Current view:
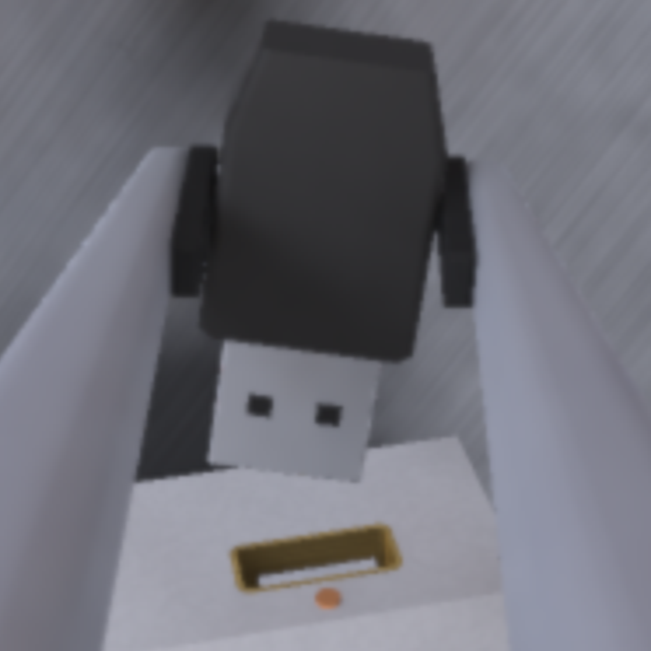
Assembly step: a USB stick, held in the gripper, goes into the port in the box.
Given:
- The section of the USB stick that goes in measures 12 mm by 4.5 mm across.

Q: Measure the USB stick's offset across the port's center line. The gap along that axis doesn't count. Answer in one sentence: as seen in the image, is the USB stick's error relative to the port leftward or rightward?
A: Its error is leftward.

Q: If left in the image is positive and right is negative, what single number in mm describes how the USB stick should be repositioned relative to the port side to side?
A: -2.0 mm

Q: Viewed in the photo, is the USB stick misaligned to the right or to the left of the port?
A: Left

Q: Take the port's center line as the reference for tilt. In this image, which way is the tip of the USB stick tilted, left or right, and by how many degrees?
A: Left, 10.2 degrees

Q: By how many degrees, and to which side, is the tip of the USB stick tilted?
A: 10.2° to the left

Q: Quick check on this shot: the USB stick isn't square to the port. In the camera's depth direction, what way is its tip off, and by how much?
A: Toward the camera, 2.2°

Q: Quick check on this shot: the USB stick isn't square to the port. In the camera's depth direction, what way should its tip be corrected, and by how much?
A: Away from the camera, 2.2°

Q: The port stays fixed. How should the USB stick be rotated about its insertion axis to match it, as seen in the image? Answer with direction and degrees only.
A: counterclockwise 12.2 degrees

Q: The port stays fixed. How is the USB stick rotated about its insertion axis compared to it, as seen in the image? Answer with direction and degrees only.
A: clockwise 12.2 degrees

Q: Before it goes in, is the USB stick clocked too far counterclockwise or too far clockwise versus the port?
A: clockwise
